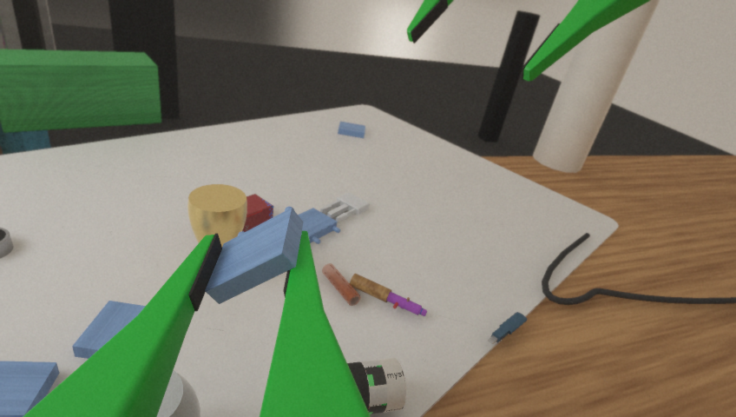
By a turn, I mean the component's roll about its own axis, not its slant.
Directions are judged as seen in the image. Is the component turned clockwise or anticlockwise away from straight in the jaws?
anticlockwise
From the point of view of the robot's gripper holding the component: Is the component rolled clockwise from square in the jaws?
no
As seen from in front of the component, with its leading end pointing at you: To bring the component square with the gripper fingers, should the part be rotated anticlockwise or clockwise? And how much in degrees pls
28° anticlockwise
